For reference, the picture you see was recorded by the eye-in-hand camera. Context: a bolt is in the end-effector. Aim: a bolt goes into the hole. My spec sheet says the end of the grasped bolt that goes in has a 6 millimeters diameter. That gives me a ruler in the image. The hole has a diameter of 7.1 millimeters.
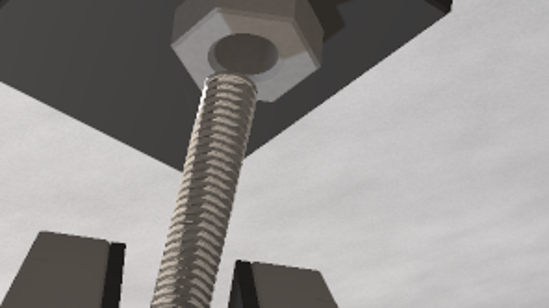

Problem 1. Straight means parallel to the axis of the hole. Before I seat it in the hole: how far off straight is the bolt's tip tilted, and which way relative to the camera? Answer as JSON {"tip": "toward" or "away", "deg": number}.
{"tip": "away", "deg": 2}
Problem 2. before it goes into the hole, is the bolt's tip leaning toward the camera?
no
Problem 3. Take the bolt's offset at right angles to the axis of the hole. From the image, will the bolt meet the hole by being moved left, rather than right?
No
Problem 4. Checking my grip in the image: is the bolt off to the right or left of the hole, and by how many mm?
Left, 1.2 mm
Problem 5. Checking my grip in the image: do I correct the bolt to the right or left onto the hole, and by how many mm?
Right, 1.2 mm
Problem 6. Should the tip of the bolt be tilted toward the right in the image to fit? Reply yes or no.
no
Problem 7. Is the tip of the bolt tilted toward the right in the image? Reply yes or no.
yes
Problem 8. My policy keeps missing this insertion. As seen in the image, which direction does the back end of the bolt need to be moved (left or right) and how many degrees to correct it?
Right, 6 degrees
